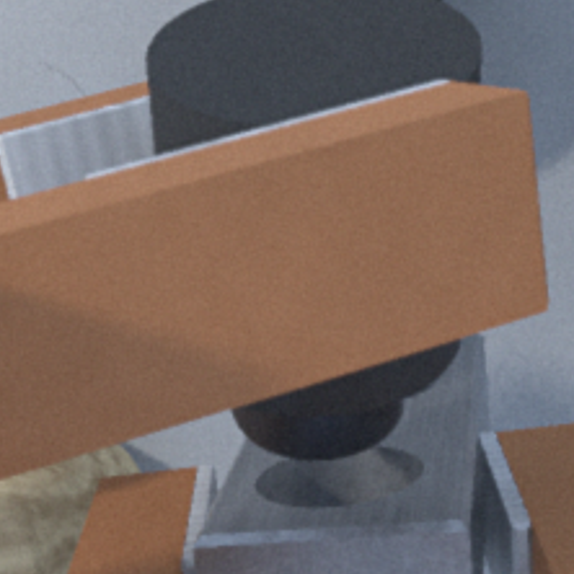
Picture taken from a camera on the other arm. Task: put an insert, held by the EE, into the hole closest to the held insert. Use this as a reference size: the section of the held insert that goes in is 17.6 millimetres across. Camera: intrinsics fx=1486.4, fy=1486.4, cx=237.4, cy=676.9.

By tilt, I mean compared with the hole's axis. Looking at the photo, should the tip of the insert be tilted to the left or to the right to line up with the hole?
To the right.
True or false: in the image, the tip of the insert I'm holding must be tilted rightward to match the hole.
True
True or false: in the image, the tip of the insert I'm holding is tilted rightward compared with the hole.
False
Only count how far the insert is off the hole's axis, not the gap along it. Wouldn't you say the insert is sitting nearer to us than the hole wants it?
Yes
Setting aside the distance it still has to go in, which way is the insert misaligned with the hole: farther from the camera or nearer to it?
Nearer
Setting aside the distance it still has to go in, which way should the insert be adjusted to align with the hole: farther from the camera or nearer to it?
Farther
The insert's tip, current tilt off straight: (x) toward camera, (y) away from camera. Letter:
y
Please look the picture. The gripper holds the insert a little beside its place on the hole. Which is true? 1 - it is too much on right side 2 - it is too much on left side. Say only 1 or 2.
2
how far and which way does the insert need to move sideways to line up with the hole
1 mm right
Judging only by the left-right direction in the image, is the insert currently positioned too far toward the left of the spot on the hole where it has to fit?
Yes
